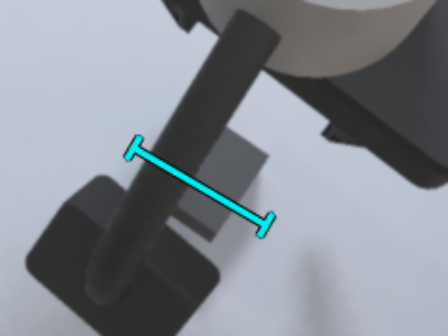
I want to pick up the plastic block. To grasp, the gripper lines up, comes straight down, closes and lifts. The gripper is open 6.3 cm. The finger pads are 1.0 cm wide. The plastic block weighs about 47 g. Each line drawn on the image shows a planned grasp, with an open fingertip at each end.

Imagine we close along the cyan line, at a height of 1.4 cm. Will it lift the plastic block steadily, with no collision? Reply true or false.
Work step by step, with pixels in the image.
Open fingertips: [133, 147] and [265, 225]
Way in: clear.
The fingers overlap it by 2.5 cm from their tips.
Width at the pads: 3.5 cm
Once gripped, the pads press on it head-on.
Weight: about 47 g
Center of mass: [203, 176], 0.4 cm horizontally from the middle of where it's gripped
The pads can hold that.
Answer: true
